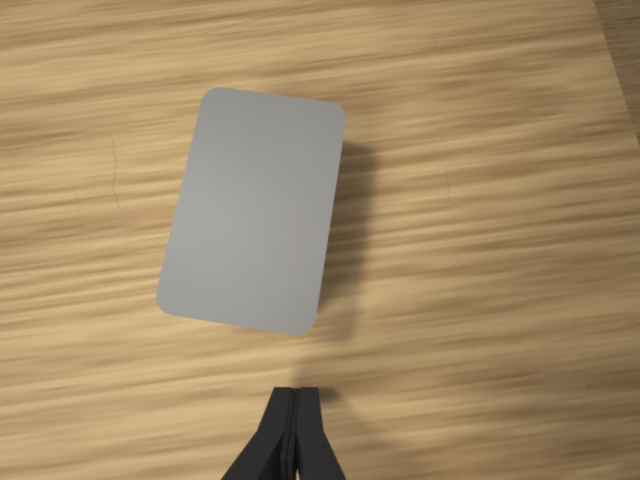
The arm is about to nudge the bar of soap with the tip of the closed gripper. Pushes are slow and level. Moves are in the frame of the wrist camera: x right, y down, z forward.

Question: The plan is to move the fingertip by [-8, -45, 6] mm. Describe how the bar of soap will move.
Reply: It slides along with almost no turn.
